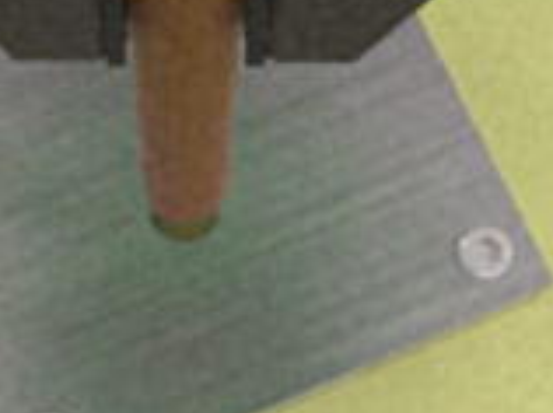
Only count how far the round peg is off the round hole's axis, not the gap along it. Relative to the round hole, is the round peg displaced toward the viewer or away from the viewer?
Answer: Toward the viewer
